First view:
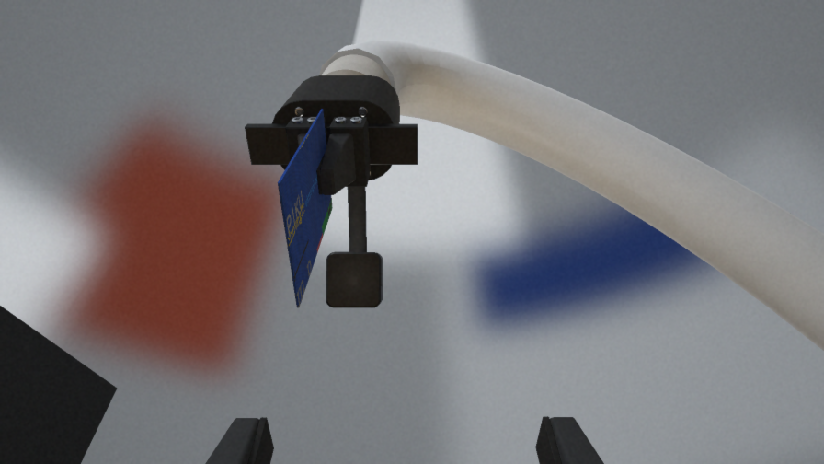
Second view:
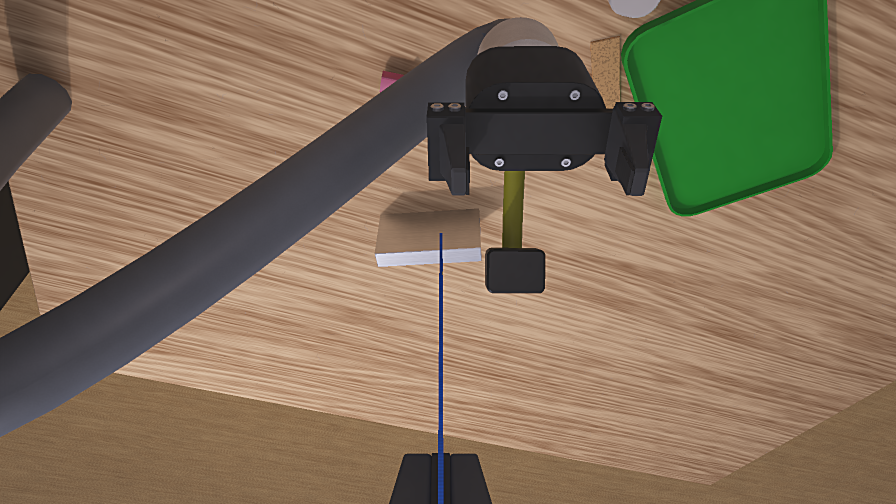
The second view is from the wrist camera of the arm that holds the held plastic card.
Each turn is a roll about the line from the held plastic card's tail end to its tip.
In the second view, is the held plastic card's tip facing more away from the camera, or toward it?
away
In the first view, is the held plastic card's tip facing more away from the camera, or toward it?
toward
